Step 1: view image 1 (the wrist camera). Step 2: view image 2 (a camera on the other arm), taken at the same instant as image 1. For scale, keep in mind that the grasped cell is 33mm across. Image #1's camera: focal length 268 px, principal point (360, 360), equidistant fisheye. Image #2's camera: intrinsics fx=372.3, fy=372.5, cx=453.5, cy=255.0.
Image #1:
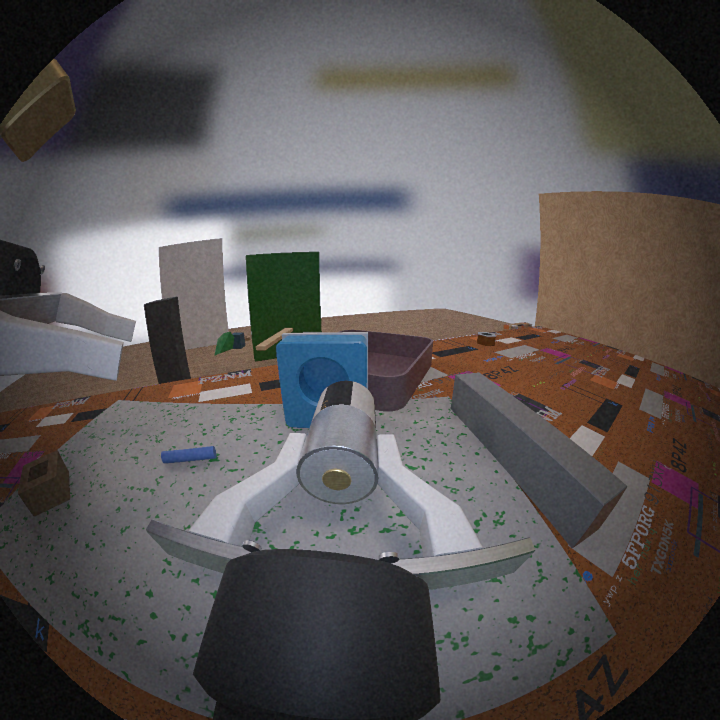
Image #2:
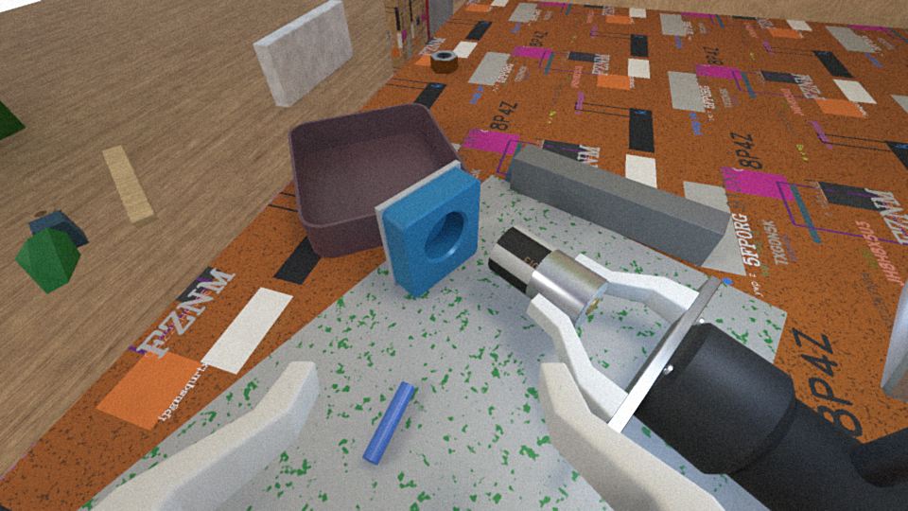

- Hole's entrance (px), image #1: (322, 383)
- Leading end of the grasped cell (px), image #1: (346, 406)
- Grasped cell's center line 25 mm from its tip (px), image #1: (343, 429)
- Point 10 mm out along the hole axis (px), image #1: (319, 389)
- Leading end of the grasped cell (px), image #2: (505, 247)
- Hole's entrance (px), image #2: (446, 237)
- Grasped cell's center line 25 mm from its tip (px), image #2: (538, 269)
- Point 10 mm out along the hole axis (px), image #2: (458, 245)
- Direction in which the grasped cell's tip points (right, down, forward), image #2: [-0.70, -0.53, 0.48]
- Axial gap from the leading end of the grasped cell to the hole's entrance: 32.2 mm
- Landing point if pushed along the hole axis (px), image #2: (468, 222)
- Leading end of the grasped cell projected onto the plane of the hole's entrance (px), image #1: (349, 384)
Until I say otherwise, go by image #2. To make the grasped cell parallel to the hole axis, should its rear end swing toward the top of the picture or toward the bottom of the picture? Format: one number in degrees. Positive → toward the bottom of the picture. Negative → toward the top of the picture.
0
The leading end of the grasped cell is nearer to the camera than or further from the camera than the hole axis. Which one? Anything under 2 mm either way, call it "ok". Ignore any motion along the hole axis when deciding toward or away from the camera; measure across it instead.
Further
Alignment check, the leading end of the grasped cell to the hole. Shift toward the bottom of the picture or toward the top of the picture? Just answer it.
Down
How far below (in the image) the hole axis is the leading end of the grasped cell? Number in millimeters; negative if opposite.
-15.7
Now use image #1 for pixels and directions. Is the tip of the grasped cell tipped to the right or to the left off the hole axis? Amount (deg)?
0 degrees
